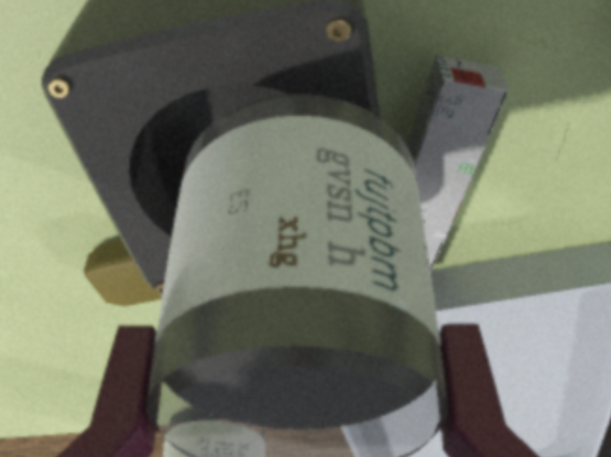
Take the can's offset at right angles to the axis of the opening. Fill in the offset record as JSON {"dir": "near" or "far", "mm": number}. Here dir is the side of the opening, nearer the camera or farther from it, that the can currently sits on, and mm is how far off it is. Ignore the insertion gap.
{"dir": "near", "mm": 5.1}
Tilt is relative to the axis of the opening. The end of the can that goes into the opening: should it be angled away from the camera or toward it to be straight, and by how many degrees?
Away from the camera, 3°
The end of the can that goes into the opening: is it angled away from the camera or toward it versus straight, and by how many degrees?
Toward the camera, 3°
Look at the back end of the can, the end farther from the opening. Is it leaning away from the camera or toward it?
Away
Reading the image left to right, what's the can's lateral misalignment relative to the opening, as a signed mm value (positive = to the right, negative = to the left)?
+12.4 mm
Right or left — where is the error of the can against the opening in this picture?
Right
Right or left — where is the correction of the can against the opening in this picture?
Left
